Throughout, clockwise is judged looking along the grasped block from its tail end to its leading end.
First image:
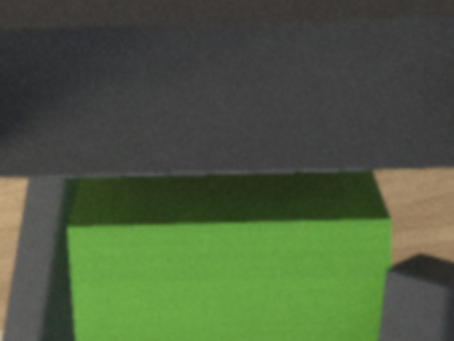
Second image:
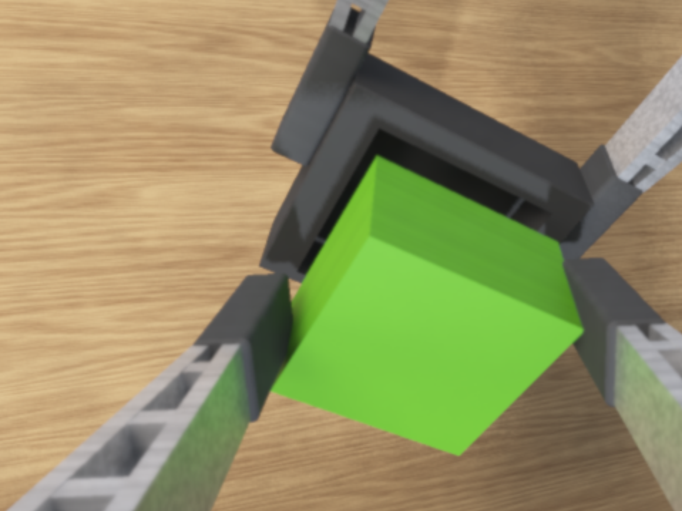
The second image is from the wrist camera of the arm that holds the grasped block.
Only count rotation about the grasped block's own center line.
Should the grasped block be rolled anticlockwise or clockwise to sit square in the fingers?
Anticlockwise

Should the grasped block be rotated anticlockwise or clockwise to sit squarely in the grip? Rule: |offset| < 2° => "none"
Anticlockwise
